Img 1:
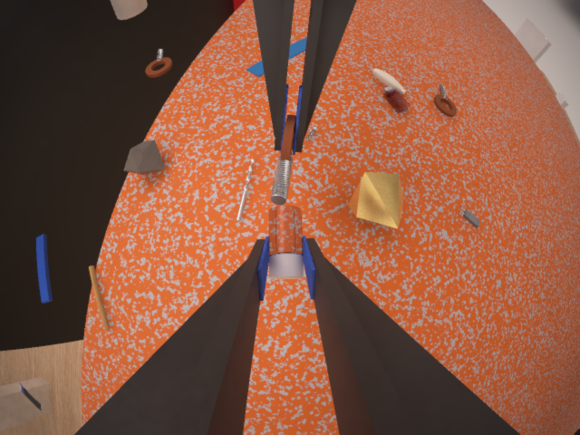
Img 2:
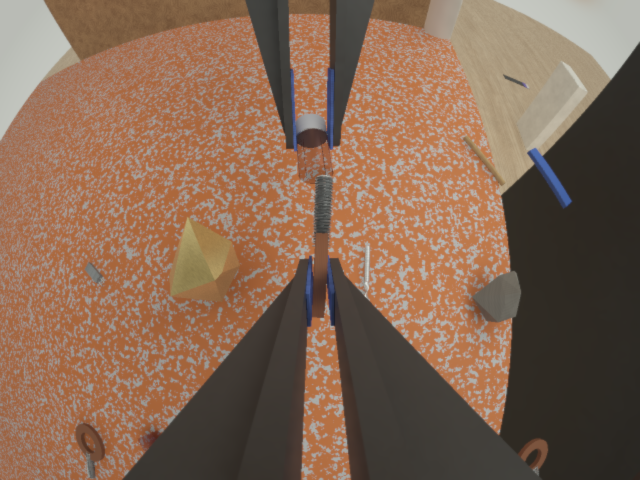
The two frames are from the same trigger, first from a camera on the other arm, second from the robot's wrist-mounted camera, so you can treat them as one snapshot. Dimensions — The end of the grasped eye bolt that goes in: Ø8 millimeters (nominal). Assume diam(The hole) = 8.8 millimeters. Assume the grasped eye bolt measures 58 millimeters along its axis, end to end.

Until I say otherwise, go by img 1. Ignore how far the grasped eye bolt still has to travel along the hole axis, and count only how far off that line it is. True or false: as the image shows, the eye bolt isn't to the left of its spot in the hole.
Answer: False
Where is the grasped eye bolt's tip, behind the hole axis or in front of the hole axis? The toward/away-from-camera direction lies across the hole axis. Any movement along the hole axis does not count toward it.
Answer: in front
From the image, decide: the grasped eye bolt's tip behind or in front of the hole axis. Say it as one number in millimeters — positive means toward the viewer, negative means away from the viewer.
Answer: 3.7
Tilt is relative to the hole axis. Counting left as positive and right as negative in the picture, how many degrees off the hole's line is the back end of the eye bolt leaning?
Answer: -8.0°
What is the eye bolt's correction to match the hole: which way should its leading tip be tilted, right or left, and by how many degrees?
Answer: Right, 8.0 degrees
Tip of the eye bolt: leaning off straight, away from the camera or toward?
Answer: Toward
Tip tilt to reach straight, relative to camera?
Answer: 16.3° away from the camera.
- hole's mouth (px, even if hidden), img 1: [285, 210]
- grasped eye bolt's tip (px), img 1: [278, 200]
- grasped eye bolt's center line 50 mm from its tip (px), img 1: [289, 135]
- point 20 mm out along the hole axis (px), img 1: [284, 173]
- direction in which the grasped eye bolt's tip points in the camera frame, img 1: [-0.11, 0.82, -0.56]
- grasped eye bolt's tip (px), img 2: [324, 177]
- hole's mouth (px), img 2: [316, 175]
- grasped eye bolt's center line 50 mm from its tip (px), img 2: [318, 296]
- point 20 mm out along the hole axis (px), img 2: [321, 216]
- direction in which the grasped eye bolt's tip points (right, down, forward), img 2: [0.05, -1.00, 0.06]
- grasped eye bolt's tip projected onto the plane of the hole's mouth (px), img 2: [323, 170]
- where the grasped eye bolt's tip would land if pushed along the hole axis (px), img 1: [278, 207]
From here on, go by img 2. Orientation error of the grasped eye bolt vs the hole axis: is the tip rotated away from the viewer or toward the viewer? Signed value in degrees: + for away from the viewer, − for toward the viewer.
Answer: -15.4
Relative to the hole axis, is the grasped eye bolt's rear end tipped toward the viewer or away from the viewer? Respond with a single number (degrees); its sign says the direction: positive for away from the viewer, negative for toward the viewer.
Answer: 15.4
